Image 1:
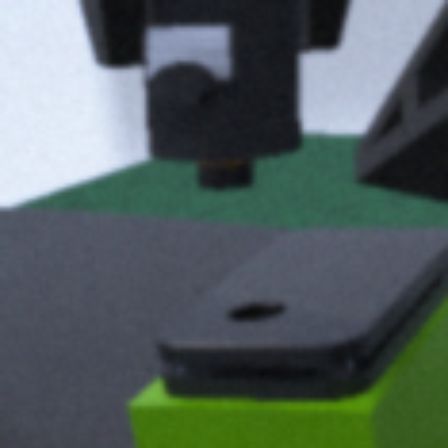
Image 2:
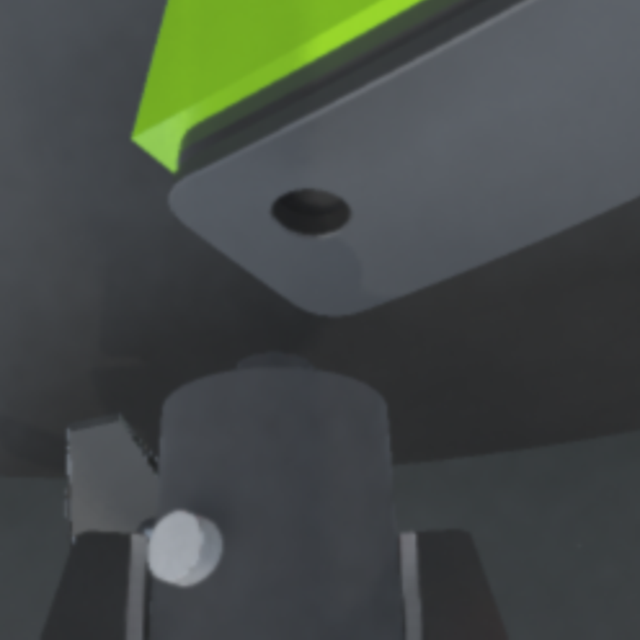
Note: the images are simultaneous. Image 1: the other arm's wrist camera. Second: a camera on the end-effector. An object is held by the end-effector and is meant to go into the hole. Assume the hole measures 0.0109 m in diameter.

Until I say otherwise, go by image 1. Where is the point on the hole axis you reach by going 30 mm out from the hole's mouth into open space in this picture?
(235, 154)
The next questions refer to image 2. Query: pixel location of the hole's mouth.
(311, 214)
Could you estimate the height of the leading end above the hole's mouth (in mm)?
25
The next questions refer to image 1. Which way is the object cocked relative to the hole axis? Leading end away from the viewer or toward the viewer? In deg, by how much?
1.0° toward
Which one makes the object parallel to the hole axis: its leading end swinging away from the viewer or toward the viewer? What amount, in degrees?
1.0° away
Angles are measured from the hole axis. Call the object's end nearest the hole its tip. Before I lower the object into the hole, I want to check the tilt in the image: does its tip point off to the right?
No
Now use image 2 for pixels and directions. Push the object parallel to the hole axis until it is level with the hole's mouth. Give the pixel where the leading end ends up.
(289, 216)
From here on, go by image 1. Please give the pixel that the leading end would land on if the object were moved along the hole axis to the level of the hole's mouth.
(244, 316)
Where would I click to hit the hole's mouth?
(256, 311)
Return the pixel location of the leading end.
(225, 185)
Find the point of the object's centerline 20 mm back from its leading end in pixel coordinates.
(222, 74)
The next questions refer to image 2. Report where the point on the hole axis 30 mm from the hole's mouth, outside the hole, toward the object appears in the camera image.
(295, 403)
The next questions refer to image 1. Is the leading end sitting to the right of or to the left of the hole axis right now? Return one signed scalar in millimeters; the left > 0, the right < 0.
2
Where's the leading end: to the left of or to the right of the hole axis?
left
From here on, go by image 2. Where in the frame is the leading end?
(274, 370)
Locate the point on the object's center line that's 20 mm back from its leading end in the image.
(275, 517)
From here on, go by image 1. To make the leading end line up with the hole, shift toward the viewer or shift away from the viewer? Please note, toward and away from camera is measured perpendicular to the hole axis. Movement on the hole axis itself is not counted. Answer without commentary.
away
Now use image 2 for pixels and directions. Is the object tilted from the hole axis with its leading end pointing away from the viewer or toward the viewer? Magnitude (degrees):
1.2° toward
